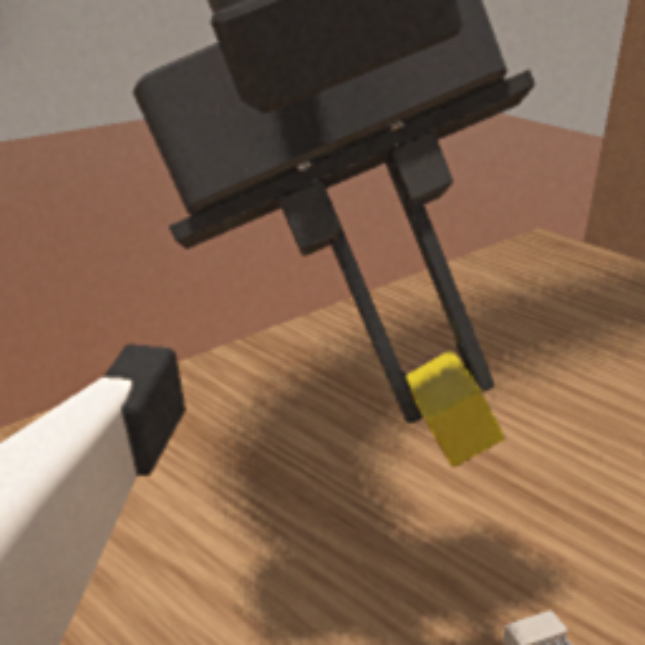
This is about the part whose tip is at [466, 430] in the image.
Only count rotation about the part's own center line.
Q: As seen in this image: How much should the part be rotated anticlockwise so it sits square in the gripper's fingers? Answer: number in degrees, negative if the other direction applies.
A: -8
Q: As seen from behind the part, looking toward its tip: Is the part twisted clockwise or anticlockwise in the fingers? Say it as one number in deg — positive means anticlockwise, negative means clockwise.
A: -8
